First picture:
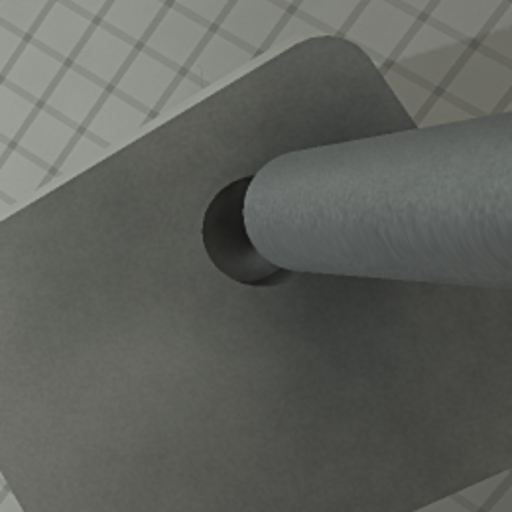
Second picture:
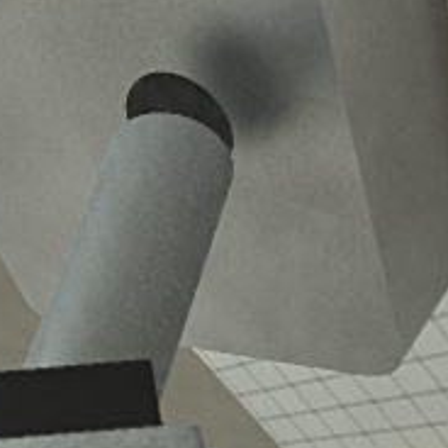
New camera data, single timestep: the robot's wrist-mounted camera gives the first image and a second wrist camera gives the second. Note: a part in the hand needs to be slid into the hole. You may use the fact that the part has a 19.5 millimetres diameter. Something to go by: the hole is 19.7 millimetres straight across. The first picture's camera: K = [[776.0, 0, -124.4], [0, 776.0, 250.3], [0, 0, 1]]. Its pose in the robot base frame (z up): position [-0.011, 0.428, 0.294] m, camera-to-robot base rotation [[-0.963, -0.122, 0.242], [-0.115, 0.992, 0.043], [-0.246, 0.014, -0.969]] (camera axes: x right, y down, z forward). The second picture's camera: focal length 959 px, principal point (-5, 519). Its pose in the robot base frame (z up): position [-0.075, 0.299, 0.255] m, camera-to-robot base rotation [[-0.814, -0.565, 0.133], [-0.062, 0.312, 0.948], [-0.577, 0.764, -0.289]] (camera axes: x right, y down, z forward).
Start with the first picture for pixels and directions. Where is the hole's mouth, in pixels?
(262, 230)
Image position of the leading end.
(302, 211)
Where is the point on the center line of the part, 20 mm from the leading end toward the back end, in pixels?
(387, 207)
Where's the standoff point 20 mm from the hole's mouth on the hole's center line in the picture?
(294, 229)
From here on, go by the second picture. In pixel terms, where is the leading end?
(170, 163)
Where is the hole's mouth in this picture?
(178, 127)
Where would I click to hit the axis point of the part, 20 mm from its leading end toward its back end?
(133, 267)
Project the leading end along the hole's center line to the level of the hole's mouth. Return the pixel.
(202, 123)
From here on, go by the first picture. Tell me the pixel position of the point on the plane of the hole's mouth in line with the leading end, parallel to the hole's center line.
(286, 213)
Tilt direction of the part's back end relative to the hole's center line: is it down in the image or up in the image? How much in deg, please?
0.5 degrees down
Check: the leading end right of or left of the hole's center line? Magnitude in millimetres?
3.9 mm right
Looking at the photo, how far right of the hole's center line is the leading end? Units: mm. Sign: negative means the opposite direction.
3.9
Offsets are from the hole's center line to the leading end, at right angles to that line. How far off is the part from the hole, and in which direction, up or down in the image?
3.0 mm up
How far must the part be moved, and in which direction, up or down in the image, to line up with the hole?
3.0 mm down
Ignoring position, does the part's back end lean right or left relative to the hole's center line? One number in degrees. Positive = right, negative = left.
15.9
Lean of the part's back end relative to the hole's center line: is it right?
Yes
